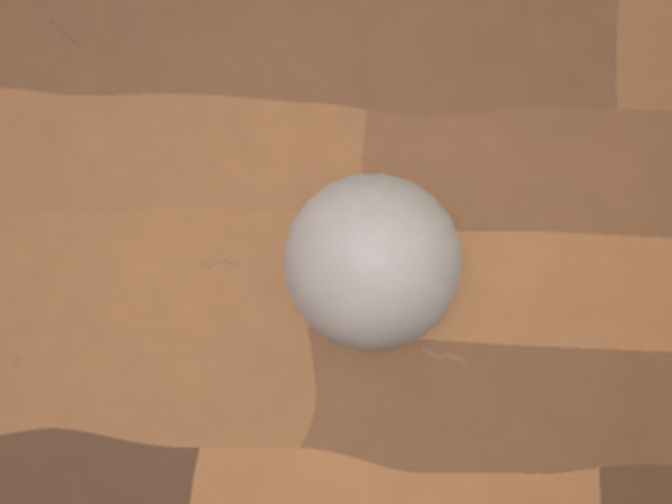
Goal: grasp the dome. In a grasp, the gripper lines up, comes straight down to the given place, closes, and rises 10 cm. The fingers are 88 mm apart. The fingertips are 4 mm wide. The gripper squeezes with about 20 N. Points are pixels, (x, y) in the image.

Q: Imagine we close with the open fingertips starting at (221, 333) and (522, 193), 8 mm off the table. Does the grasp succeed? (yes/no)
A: yes
